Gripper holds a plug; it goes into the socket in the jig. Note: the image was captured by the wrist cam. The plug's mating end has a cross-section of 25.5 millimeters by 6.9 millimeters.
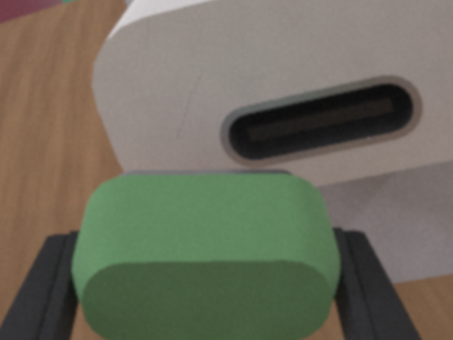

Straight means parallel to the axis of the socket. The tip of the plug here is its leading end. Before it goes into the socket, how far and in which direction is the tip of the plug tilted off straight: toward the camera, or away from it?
2° away from the camera
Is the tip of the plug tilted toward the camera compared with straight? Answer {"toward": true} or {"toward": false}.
{"toward": false}
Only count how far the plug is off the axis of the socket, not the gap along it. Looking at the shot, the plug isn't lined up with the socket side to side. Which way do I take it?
Right
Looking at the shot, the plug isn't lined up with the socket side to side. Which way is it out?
Left
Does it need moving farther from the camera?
No.
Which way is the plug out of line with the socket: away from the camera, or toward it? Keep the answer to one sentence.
It is out of line away from the camera.
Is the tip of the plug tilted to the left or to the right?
The tip is tilted to the left.
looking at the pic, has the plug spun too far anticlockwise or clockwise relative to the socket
clockwise
